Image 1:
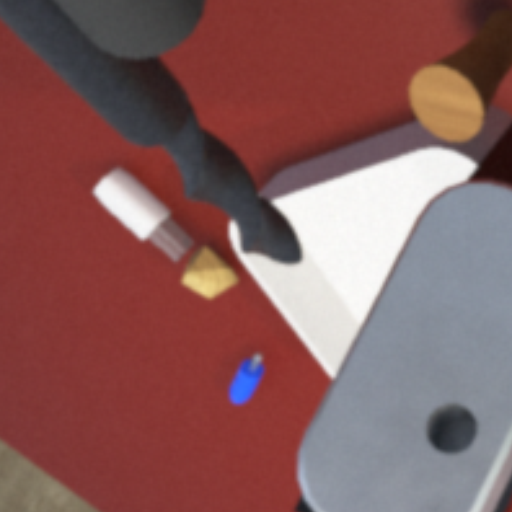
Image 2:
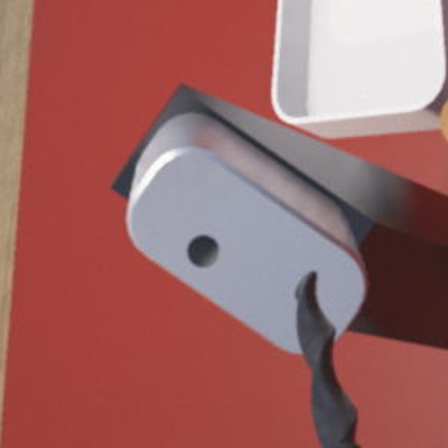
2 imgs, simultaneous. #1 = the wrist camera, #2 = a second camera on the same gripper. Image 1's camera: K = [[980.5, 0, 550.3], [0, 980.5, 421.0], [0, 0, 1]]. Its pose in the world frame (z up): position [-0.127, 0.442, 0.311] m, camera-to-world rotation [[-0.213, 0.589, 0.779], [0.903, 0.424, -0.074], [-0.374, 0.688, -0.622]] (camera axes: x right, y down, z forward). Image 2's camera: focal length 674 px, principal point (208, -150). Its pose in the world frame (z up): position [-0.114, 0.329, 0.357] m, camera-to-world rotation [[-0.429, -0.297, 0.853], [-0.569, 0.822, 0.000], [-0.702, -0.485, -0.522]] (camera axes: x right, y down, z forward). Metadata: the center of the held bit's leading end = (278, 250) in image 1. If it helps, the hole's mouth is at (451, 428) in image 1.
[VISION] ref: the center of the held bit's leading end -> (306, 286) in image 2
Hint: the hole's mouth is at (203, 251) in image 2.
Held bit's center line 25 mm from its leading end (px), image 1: (210, 175)
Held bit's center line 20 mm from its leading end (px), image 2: (322, 360)

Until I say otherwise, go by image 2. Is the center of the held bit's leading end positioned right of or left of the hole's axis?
Right

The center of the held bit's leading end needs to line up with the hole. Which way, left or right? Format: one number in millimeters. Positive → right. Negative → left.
-22.6
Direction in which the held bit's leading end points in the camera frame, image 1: [0.01, 0.14, 0.99]
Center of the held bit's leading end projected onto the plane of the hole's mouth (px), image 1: (342, 321)
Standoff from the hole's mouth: 37.9 mm

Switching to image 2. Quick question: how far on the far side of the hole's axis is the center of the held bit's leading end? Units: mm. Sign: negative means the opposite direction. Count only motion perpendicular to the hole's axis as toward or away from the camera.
-13.4

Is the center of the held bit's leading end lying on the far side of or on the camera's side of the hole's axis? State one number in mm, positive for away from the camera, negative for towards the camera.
-13.4
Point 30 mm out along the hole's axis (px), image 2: (202, 334)

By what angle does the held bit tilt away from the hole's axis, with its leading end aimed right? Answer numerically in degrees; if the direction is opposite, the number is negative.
0
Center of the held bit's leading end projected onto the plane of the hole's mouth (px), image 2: (285, 191)
